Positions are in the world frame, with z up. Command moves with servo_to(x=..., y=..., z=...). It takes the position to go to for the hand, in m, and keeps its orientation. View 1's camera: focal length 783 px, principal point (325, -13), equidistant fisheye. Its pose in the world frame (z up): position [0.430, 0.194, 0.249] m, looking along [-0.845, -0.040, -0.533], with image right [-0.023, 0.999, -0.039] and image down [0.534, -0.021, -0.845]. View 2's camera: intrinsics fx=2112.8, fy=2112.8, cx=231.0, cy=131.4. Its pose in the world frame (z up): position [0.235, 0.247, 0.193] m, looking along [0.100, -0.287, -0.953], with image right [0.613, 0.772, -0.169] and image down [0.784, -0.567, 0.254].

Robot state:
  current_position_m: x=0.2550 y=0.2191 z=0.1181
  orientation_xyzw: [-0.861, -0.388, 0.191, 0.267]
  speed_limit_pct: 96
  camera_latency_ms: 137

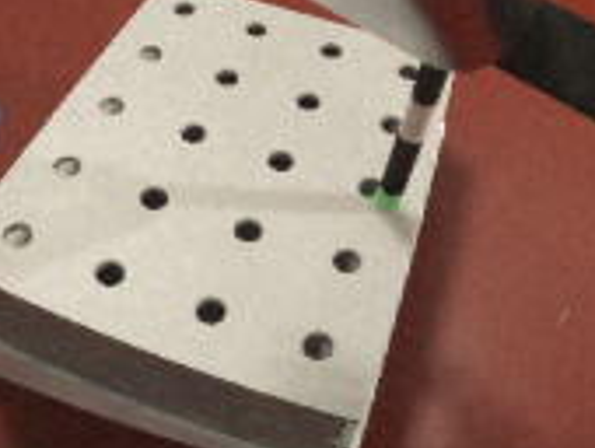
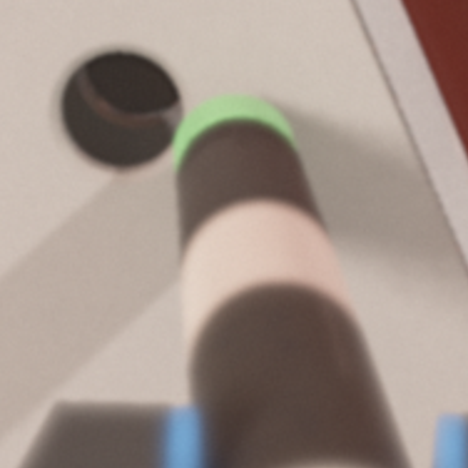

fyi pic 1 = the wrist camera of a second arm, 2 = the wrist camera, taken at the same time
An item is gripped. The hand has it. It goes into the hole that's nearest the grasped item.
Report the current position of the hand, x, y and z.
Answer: x=0.2550 y=0.2191 z=0.1181
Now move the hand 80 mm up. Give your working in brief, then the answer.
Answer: Now at x=0.2550 y=0.2191 z=0.1181
Move by x=0.0000 y=0.0000 z=0.0800
x: 0.2550 + 0.0000 = 0.2550
y: 0.2191 + 0.0000 = 0.2191
z: 0.1181 + 0.0800 = 0.1981
=> servo_to(x=0.2550, y=0.2191, z=0.1981)
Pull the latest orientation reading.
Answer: [-0.861, -0.388, 0.191, 0.267]
